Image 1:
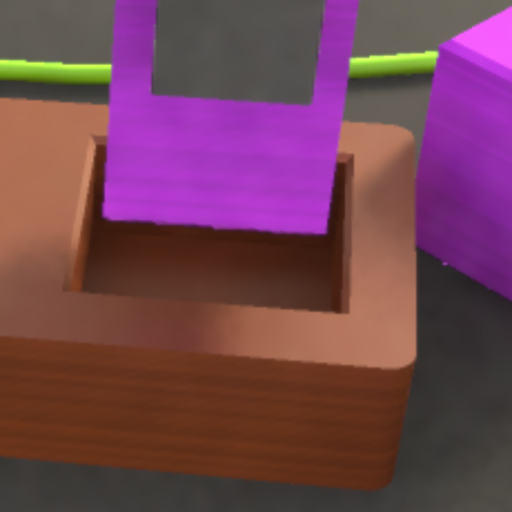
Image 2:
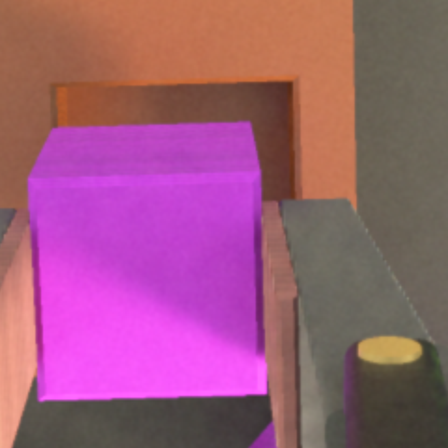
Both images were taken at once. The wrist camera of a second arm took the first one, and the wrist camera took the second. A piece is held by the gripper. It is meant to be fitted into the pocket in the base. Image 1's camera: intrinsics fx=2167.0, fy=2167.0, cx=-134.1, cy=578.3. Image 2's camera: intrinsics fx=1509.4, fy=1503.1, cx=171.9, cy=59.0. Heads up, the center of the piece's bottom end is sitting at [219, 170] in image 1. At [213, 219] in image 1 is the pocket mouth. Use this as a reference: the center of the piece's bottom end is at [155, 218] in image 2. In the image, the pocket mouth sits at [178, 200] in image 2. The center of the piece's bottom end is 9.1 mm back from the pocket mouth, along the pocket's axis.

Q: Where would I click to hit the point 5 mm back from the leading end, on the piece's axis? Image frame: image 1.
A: [222, 134]
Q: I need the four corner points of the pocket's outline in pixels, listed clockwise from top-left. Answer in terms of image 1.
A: [96, 139], [347, 156], [342, 309], [69, 287]
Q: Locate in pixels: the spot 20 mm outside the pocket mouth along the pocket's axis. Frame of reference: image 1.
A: [227, 76]
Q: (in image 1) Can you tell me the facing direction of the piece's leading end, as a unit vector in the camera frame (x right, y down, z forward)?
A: [0.03, 0.71, 0.70]
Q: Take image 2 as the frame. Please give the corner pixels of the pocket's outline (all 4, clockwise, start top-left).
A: [55, 88], [293, 81], [298, 310], [66, 316]
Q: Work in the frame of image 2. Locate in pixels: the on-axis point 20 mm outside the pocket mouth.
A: [176, 239]
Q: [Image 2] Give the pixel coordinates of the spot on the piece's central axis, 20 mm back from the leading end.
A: [150, 261]
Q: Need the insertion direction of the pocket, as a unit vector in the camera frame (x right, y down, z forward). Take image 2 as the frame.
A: [0.02, -0.14, 0.99]
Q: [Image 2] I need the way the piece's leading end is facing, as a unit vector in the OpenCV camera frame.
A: [0.01, -0.14, 0.99]
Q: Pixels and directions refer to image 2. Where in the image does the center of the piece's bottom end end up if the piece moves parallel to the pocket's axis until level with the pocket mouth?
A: [157, 202]
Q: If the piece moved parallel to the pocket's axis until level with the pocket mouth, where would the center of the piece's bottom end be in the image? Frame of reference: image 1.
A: [213, 233]
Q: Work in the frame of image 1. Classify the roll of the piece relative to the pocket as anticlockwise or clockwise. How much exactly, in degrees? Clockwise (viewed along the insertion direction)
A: 0°
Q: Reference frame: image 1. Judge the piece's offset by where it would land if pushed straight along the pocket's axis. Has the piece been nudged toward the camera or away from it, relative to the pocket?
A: Toward it
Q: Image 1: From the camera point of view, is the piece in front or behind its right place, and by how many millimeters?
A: In front, 2.9 mm
